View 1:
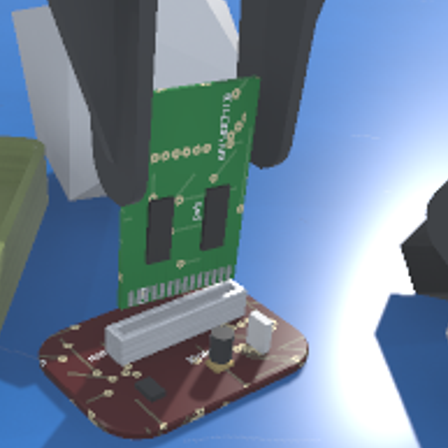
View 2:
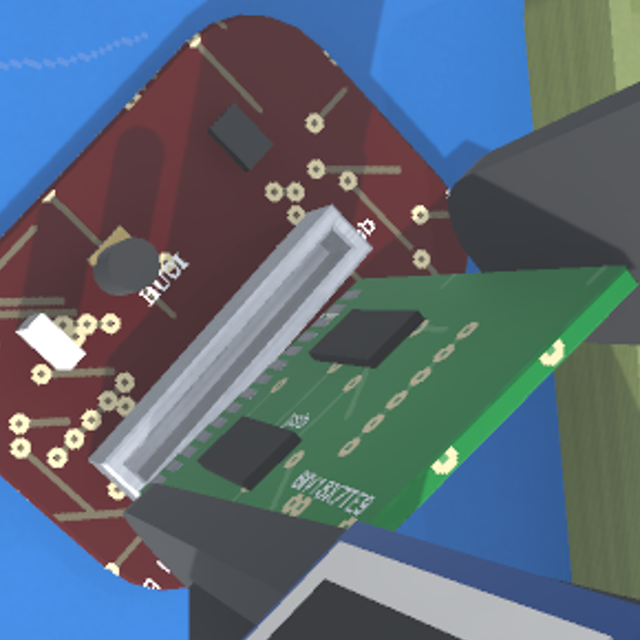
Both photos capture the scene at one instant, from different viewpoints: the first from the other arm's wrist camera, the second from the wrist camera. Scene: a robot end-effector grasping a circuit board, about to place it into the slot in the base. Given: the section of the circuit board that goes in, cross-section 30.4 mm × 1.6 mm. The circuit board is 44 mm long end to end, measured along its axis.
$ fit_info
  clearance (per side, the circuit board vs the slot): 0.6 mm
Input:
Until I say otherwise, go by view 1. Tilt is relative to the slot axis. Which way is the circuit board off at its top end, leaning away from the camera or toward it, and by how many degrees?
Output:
Away from the camera, 3°
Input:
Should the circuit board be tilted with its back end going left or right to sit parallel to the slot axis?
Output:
left
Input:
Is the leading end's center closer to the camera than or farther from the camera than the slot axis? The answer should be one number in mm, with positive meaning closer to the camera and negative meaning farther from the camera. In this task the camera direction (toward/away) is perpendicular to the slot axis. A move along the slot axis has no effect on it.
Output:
-3.7
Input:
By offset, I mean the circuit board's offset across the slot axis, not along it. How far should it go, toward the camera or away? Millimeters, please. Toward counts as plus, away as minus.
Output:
+3.7 mm
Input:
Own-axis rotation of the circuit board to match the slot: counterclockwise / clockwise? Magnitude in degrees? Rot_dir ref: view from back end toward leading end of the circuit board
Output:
counterclockwise, 4 degrees
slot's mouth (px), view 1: [178, 306]
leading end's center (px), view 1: [177, 292]
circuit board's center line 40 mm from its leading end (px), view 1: [192, 109]
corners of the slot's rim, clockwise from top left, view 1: [116, 326], [229, 282], [236, 288], [123, 333]
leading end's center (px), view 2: [255, 389]
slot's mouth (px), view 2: [242, 352]
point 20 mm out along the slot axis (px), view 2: [318, 350]
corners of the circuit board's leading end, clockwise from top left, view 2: [138, 491], [358, 278], [368, 290], [149, 503]
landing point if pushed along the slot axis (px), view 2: [251, 389]
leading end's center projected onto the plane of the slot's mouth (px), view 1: [177, 297]
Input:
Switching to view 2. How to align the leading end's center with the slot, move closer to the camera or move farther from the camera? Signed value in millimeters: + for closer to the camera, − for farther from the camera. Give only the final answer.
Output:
+1.0
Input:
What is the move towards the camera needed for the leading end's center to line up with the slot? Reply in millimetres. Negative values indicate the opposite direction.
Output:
+1.0
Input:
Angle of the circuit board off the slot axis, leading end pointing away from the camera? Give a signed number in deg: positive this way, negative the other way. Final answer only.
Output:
+1
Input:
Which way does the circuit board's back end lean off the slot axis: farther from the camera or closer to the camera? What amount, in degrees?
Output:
closer, 1 degree
